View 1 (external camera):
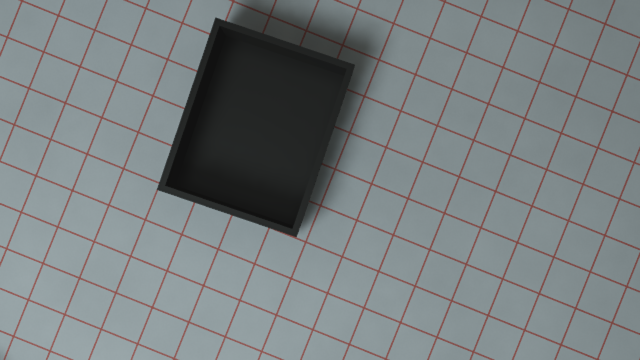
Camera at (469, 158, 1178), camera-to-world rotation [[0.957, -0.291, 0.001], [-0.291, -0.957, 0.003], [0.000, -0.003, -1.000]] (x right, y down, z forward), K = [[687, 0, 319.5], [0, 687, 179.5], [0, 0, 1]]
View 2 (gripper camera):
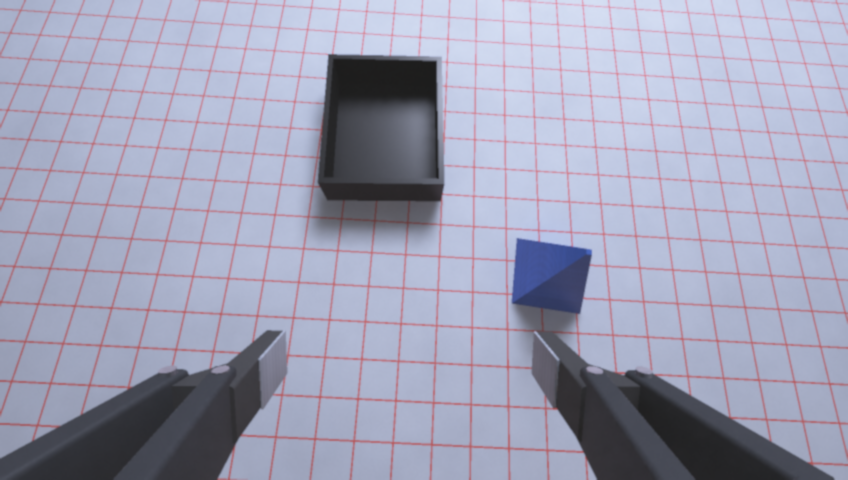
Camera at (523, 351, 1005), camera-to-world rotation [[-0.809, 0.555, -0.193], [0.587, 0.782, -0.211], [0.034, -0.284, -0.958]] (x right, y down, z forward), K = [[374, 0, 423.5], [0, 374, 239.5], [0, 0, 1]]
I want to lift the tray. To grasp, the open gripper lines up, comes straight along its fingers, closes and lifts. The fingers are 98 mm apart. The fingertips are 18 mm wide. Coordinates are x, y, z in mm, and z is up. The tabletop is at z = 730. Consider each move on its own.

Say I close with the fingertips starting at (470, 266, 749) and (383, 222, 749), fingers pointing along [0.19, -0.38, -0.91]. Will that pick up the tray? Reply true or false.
false

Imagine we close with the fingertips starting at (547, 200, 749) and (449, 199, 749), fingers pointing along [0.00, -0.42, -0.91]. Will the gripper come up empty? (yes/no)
no

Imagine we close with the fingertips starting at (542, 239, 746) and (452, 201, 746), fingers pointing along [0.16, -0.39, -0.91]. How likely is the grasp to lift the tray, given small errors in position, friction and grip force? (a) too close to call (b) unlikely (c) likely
c

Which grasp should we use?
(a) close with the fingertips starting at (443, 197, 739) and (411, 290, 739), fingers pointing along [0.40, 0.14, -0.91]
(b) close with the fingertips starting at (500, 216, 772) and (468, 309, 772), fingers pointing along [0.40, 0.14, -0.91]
(a)

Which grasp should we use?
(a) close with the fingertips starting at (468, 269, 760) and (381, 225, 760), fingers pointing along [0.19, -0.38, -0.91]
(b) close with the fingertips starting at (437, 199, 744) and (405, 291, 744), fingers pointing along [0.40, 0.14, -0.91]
(b)

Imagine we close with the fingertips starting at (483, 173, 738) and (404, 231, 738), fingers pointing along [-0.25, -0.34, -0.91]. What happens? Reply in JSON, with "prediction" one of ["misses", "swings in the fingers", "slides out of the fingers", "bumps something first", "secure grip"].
{"prediction": "secure grip"}

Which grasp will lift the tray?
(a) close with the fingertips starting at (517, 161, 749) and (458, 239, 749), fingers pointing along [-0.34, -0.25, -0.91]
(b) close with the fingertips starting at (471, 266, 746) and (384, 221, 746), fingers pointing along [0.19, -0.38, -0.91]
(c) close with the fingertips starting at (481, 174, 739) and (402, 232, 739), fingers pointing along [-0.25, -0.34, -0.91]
(c)
